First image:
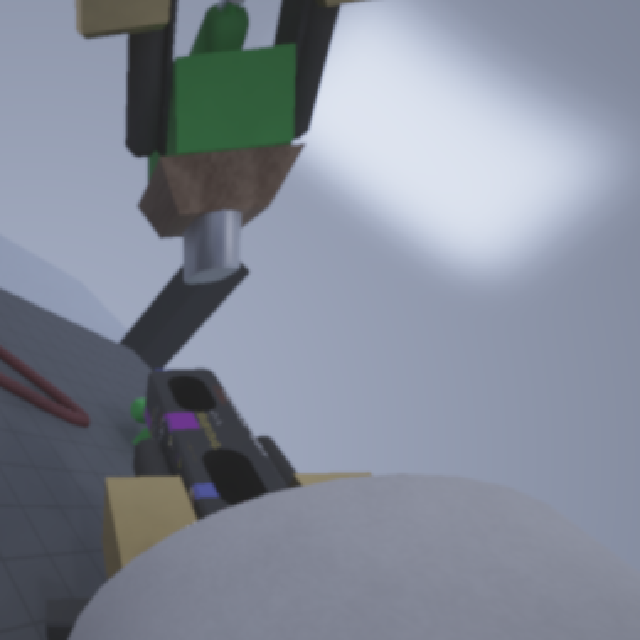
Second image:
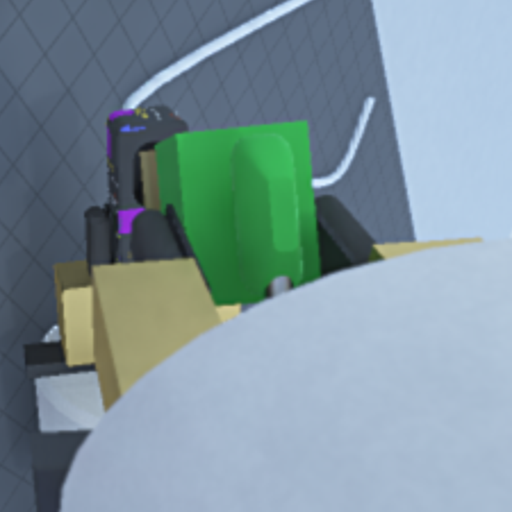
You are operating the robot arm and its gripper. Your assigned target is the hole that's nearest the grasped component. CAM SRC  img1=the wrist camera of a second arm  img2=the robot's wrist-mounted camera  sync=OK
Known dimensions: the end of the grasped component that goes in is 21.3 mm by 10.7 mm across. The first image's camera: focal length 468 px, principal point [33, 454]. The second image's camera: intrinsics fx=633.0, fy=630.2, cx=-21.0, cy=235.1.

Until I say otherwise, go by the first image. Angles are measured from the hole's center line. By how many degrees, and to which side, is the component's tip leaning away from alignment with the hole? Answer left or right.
11 degrees, right
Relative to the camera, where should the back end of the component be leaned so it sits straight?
Toward the camera
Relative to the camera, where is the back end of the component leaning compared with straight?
Away from the camera
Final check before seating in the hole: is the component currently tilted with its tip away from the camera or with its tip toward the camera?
It is tilted with its tip 25° toward the camera.
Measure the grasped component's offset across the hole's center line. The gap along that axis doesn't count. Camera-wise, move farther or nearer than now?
Nearer
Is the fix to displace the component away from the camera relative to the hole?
No
